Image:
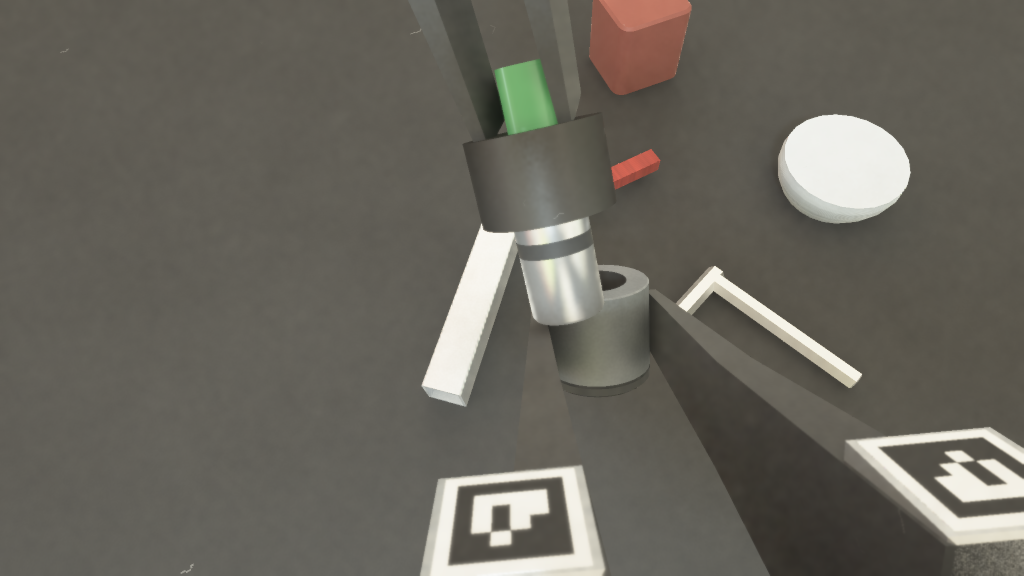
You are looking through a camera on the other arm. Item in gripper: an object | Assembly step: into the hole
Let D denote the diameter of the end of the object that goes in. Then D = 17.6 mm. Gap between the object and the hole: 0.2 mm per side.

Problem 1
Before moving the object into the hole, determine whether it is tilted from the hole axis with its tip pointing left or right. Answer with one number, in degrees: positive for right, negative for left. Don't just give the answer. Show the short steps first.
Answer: Tip at (568, 311)
50 mm back along its center line: (525, 97)
If it were straight, that would be at (554, 93)
The difference has a component of 30.0 px left
At about 4.68 px/mm, that's 30.0 / 4.68 = 6.4 mm
Its rear end leans asin(6.4 / 50) = 7° that way, so its tip points right
So: 7
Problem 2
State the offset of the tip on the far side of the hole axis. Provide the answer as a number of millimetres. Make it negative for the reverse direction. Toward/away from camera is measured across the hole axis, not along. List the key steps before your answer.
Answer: Tip at (568, 311), hole at (594, 280)
Gap along the axis ≈ 1.2 mm
Pushed straight in, it lands at (569, 315)
Its miss has a component of 33.6 px toward the camera
Scale that way ≈ 1.36 px/mm
Offset = 33.6 / 1.36 = 24.7 mm
So: -24.7
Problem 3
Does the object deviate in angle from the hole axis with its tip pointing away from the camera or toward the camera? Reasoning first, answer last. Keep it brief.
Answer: If it were straight, the object would be seen about 68° from end-on
It's seen about 70° from end-on
Its rear end leans 70 - 68 = 2° away from the camera, so its tip points toward the camera
So: toward
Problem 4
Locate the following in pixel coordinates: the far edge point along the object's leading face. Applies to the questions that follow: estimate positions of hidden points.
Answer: (569, 299)
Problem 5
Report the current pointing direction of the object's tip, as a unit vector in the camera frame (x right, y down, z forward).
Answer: [0.21, 0.93, 0.30]
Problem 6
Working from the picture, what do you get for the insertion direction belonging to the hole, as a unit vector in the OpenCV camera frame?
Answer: [0.09, 0.93, 0.34]
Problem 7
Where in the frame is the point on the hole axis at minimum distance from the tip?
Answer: (594, 276)
